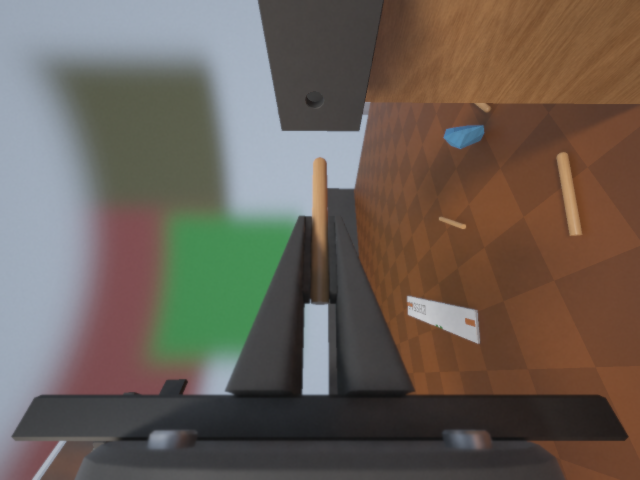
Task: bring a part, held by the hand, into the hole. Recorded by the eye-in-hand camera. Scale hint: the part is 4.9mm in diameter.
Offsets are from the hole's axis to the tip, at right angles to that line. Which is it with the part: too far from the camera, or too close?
Too far from the camera, 6.6 mm.
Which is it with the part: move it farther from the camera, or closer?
Move it closer to the camera, 6.6 mm.
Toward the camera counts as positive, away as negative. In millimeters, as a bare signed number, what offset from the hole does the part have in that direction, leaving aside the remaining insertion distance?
-6.6
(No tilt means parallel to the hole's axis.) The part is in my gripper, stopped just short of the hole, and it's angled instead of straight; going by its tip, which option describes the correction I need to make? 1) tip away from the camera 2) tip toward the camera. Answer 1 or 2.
2
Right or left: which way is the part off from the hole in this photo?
It's off to the right.
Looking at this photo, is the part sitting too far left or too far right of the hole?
It's sitting too far right.
